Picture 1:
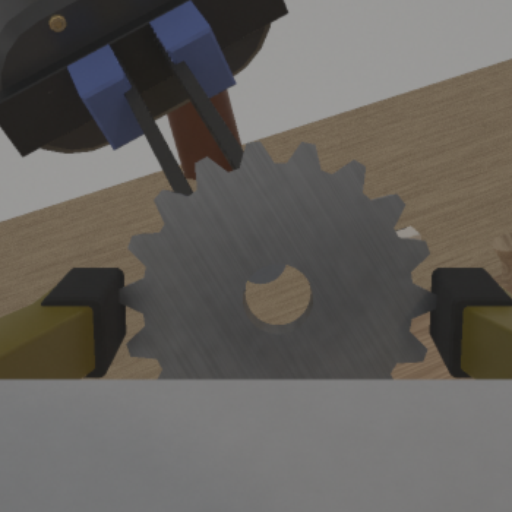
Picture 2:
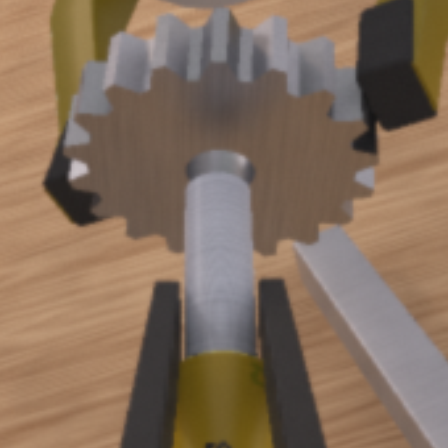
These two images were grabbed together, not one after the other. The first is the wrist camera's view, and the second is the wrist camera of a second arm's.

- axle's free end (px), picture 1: x=260, y=257
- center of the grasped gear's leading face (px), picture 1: x=277, y=292
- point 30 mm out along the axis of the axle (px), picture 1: x=270, y=267
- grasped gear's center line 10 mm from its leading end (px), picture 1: x=277, y=297
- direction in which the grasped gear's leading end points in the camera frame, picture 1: [0.00, -0.03, 1.00]
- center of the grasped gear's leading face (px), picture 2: x=220, y=172
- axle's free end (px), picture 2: x=217, y=193
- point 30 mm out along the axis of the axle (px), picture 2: x=215, y=67
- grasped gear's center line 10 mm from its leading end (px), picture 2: x=222, y=129
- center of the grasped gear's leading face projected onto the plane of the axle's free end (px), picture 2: x=221, y=218
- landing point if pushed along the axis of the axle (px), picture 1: x=274, y=287
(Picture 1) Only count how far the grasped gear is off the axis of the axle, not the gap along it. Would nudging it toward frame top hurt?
No
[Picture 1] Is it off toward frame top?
No
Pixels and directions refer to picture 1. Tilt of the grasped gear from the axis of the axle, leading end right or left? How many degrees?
right, 4°
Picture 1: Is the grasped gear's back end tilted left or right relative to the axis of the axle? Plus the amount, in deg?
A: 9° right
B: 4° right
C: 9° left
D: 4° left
D
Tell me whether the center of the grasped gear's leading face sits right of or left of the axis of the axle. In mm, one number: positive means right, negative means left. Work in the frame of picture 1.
3
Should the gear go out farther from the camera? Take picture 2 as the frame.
No
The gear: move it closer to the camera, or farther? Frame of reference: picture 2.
Closer
